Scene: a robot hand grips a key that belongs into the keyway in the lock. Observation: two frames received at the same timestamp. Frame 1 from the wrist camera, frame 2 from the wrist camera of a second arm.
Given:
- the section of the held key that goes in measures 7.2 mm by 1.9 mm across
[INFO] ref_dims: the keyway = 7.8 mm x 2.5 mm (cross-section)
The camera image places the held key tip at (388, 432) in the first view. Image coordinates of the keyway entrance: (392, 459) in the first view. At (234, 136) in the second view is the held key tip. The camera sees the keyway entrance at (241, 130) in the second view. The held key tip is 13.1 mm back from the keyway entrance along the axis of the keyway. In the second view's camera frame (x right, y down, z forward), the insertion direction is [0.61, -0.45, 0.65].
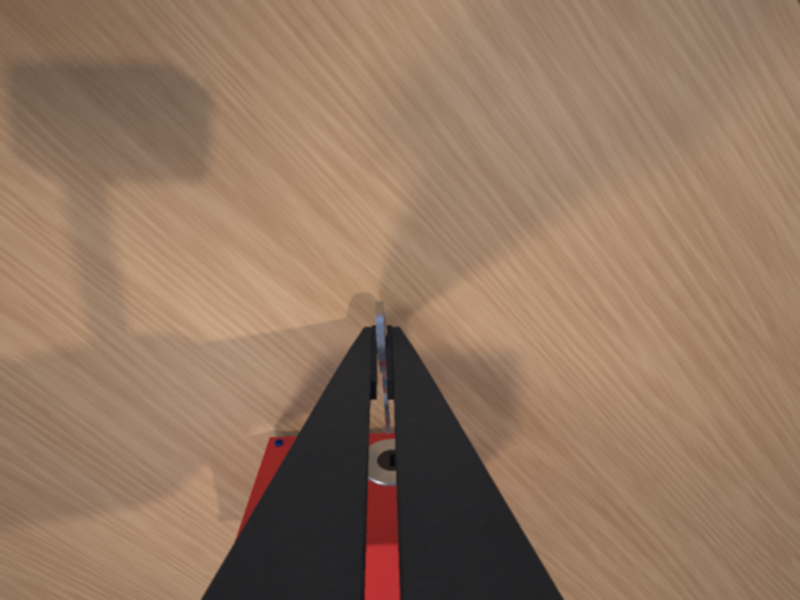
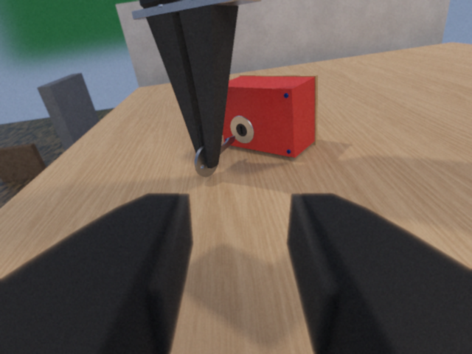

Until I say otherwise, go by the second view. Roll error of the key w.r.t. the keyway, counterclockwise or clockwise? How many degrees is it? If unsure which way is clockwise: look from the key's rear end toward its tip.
0°

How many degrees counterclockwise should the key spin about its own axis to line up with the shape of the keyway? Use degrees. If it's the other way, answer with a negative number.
0

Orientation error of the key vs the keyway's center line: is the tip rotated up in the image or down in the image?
up

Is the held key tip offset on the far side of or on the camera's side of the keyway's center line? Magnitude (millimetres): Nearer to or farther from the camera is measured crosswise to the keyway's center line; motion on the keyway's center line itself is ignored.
0 mm
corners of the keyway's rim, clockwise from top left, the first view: (389, 453), (395, 453), (395, 466), (389, 466)
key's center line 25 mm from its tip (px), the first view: (384, 376)
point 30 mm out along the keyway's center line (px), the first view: (391, 399)
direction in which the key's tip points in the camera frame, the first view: [0.06, 0.97, 0.25]
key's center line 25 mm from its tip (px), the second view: (218, 150)
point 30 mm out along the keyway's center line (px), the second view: (221, 141)
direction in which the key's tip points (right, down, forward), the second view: [0.55, -0.58, 0.60]
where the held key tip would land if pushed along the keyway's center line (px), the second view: (242, 131)
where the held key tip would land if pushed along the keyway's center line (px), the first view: (389, 457)

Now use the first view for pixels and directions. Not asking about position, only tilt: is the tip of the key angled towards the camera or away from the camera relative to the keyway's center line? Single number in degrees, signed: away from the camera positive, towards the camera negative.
-8

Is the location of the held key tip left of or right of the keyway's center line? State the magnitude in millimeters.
1 mm left
